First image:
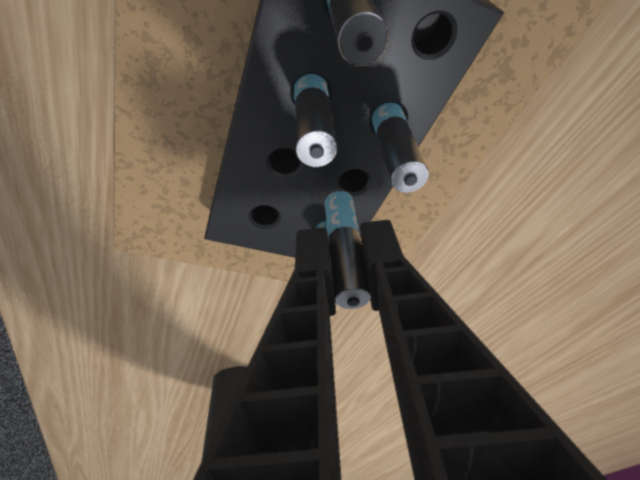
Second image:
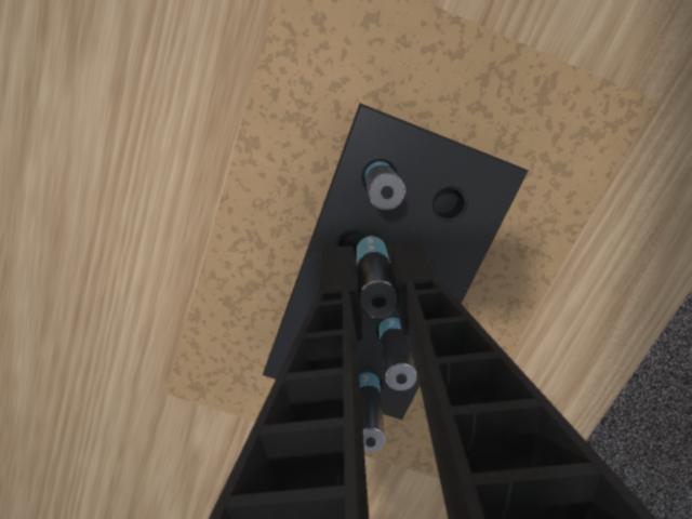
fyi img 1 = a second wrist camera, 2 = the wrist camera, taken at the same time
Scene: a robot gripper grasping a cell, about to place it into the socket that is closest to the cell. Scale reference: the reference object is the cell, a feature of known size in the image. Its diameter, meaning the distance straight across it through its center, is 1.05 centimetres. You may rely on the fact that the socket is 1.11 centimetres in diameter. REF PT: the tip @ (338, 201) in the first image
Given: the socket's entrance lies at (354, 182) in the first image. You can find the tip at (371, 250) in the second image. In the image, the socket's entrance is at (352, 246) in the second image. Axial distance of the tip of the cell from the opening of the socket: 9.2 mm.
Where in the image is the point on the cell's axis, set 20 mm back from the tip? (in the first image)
(344, 240)
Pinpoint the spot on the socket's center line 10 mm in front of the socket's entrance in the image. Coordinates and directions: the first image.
(357, 199)
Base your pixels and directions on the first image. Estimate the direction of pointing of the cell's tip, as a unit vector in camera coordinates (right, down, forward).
[-0.06, -0.72, 0.70]
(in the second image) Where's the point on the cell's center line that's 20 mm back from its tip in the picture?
(374, 268)
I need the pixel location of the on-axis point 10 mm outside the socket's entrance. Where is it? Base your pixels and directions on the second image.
(352, 254)
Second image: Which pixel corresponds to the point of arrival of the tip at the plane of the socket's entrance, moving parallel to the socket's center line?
(370, 243)
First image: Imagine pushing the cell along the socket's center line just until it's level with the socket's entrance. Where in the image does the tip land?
(336, 186)
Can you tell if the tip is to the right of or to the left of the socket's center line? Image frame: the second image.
Right
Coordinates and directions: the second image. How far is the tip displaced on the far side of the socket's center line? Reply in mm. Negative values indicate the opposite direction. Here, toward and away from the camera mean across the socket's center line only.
-0.9
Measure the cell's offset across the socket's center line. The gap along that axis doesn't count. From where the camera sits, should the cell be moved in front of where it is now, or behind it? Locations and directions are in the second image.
behind
